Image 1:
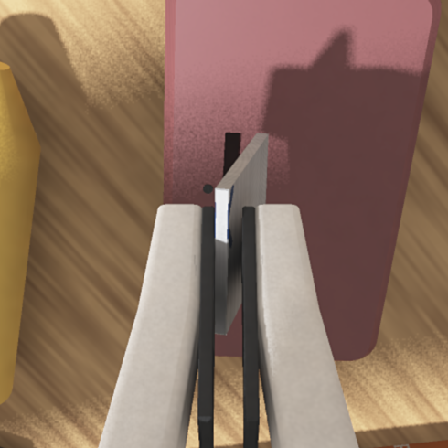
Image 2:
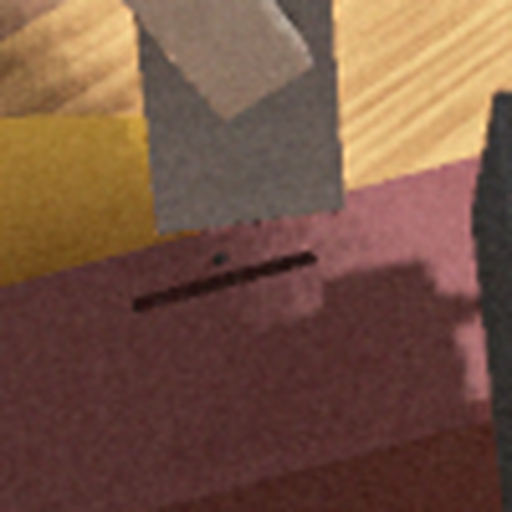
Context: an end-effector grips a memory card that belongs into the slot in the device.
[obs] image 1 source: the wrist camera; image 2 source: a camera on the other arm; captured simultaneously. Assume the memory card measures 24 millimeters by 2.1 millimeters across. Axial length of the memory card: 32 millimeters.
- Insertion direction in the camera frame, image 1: [0.00, -0.59, 0.81]
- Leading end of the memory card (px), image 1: (260, 197)
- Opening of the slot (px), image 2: (224, 280)
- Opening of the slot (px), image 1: (230, 189)
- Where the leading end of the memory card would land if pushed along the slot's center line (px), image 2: (274, 293)
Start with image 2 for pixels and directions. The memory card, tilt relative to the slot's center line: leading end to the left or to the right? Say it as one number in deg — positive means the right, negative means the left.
-12
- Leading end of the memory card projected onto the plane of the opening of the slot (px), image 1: (258, 162)
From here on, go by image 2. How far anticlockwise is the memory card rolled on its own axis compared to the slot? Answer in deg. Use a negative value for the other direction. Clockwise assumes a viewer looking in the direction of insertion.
3
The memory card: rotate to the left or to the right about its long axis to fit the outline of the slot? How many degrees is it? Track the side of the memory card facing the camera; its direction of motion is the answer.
3° left
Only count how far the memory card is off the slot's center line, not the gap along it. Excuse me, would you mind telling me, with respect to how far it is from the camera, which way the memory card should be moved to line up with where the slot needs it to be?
Farther from the camera
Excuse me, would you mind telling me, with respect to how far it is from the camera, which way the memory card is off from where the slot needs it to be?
Too near the camera
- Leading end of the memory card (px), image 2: (251, 219)
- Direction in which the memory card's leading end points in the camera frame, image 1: [0.22, -0.40, 0.89]
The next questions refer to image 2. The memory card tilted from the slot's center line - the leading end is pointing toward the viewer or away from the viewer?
Toward
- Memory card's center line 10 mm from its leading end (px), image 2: (245, 147)
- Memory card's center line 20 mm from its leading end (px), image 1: (237, 236)
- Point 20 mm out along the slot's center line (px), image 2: (185, 165)
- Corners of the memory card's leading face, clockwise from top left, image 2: (156, 228), (343, 204), (346, 210), (158, 235)
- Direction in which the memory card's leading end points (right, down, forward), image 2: [0.10, 0.90, 0.43]
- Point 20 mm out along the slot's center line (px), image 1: (230, 245)
